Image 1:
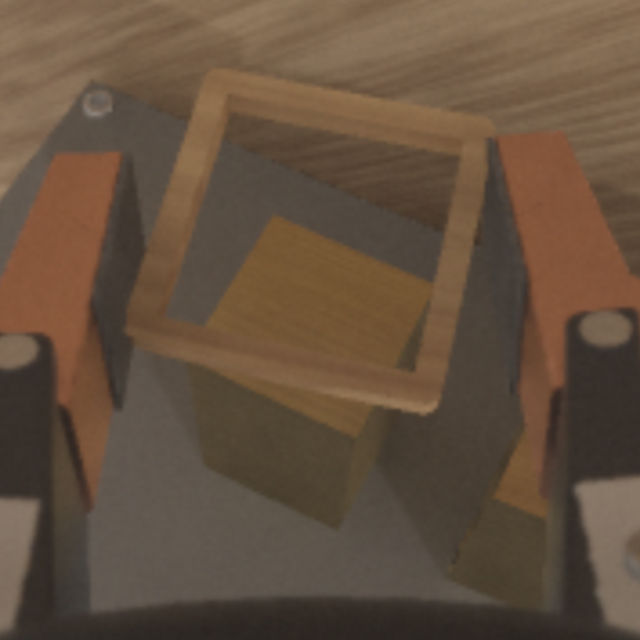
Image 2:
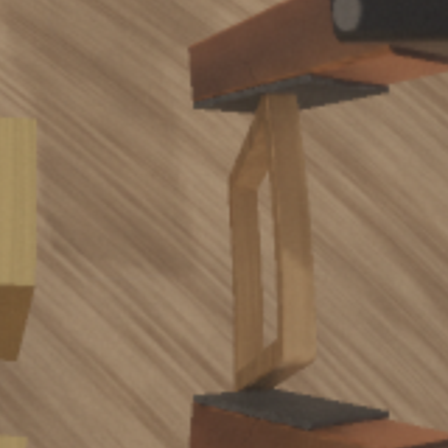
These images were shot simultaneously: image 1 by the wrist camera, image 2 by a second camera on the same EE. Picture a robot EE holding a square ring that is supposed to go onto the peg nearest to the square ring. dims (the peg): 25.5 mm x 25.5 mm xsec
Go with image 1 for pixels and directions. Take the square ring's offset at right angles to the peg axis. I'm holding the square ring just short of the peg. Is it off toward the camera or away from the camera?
It's off toward the camera.
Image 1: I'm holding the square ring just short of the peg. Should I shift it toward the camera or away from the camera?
I should shift it away from the camera.
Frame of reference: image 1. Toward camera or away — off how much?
4.7 mm toward the camera.
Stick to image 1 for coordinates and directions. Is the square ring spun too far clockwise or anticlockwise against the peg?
anticlockwise
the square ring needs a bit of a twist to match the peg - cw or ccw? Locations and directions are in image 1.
cw
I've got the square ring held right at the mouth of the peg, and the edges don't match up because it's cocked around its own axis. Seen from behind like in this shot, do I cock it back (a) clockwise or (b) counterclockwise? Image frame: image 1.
a
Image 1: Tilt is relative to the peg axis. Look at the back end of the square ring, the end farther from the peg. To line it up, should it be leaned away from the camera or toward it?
Away
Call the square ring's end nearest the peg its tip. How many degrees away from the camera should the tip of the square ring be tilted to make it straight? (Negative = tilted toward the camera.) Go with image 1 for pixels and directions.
-6°
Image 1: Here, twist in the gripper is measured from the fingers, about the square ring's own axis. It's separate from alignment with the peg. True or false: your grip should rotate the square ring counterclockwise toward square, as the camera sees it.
True
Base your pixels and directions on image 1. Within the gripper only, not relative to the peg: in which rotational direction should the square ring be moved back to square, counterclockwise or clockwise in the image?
Counterclockwise
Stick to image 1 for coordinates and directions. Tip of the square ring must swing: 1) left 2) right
1
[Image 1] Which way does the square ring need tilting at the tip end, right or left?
Left
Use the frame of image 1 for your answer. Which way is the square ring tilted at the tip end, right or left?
Right
